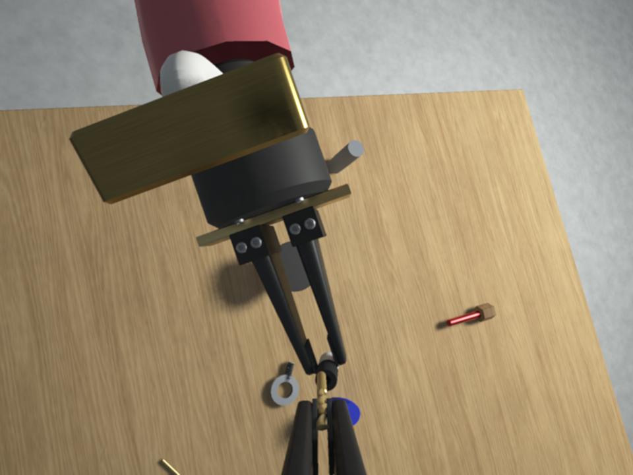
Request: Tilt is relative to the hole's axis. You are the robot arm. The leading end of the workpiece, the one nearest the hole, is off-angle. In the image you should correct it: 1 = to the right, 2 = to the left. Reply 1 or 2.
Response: 1
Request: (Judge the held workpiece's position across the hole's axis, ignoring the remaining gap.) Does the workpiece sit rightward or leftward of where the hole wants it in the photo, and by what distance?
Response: Leftward, 3 mm
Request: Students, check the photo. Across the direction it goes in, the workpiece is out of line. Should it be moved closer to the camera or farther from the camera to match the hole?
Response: Farther
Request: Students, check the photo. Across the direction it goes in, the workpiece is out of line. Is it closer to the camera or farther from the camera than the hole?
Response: Closer
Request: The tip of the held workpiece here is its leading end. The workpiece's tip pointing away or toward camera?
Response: away
